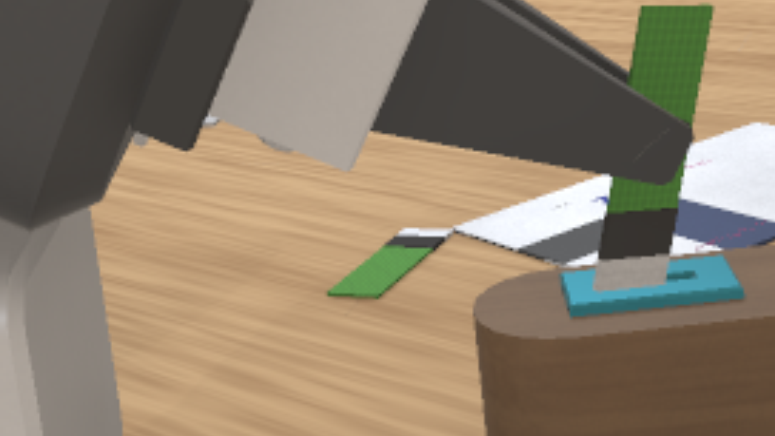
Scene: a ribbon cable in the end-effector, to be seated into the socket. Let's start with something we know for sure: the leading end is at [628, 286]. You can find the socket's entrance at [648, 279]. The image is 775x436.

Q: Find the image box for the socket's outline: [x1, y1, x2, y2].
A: [602, 271, 695, 287]
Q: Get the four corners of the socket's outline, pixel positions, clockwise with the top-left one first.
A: [602, 281], [692, 271], [695, 277], [604, 287]
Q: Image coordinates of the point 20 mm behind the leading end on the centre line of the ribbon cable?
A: [656, 129]
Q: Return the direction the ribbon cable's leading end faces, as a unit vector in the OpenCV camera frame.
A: [-0.10, 0.93, 0.35]
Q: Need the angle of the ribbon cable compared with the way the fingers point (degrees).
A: 73
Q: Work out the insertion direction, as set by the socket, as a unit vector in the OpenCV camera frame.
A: [0.13, 0.93, 0.36]
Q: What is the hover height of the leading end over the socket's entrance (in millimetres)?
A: 4.0
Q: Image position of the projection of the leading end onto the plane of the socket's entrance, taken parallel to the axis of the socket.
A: [630, 316]
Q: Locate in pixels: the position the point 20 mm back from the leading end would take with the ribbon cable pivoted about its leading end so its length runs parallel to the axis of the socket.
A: [618, 129]
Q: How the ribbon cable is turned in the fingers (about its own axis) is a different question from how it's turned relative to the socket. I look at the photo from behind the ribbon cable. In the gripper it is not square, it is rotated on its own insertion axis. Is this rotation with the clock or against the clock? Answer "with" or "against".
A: against
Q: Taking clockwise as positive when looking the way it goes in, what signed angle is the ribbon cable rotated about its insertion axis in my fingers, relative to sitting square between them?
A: -30°
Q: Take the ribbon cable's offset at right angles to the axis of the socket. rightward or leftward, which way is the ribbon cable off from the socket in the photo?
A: leftward
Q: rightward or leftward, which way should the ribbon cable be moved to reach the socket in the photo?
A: rightward
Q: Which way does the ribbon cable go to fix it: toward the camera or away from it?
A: Away from the camera, 12.6 mm.
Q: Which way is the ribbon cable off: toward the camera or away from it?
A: Toward the camera, 12.6 mm.
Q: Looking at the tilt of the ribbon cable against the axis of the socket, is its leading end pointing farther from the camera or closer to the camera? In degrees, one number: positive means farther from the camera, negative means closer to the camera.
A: -2
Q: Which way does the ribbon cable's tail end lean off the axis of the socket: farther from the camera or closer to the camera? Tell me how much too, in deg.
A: 2° farther
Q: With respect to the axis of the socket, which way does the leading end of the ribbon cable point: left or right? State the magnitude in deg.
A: 13° left
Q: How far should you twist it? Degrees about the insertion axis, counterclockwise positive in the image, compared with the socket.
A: -30
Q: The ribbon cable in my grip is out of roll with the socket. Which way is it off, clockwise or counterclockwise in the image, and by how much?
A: Counterclockwise, by 30°.
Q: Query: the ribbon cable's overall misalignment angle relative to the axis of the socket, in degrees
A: 13
